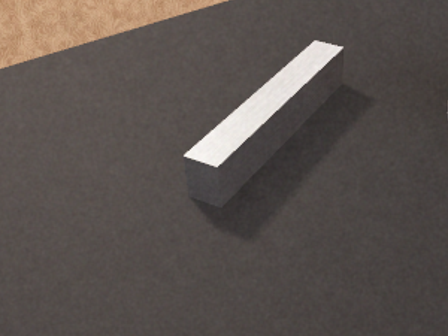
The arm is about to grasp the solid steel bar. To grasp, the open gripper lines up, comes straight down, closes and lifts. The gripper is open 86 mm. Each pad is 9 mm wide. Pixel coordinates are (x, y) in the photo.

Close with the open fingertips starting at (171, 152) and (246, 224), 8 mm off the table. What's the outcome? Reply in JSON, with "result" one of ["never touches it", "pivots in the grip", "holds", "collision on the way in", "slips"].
{"result": "pivots in the grip"}
